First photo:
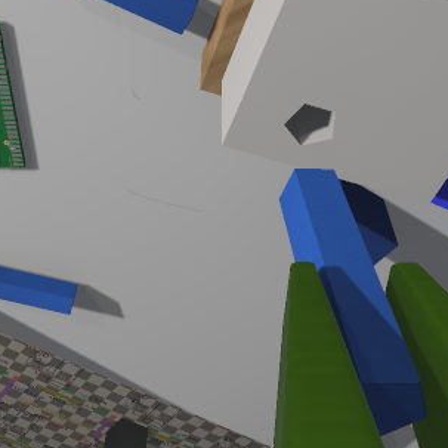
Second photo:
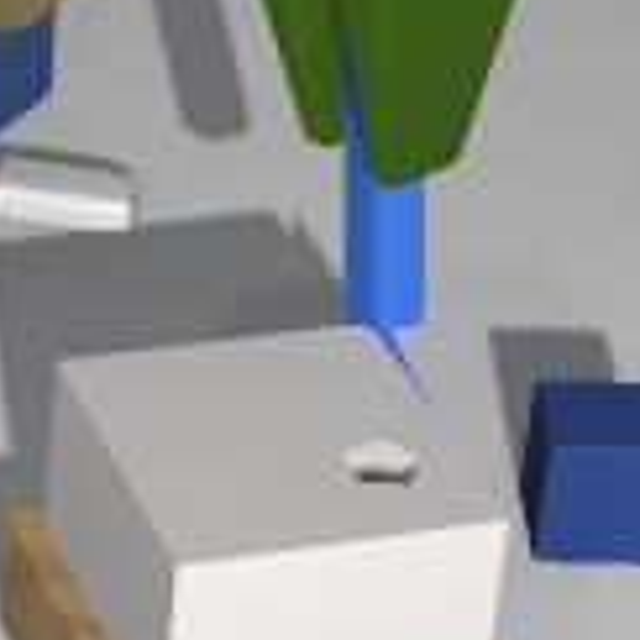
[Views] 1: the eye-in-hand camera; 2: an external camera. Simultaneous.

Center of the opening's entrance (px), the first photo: (311, 125)
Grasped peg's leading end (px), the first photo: (310, 190)
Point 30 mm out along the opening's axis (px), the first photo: (330, 217)
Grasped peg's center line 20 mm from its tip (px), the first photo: (337, 269)
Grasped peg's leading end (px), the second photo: (386, 312)
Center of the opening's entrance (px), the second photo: (382, 463)
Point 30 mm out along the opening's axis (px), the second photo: (405, 287)
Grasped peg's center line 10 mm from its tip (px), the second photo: (387, 249)
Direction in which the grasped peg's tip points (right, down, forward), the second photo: [0.02, 0.82, 0.57]
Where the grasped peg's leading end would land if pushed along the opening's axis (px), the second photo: (364, 492)
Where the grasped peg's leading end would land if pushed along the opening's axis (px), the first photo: (294, 99)

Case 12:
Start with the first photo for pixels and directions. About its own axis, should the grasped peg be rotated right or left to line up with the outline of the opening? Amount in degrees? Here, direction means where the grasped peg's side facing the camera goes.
16 degrees right

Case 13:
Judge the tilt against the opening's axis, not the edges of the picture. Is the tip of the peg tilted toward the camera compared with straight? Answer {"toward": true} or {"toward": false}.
{"toward": false}

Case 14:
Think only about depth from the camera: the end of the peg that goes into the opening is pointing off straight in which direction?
Away from the camera

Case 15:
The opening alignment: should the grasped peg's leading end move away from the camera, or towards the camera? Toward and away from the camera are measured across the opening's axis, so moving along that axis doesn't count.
Away

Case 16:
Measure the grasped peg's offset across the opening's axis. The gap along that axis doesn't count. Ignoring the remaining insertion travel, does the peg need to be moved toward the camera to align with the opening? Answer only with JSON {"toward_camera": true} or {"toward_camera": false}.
{"toward_camera": false}

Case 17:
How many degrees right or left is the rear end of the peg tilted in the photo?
5° right.

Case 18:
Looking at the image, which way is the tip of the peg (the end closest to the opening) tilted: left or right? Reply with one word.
left
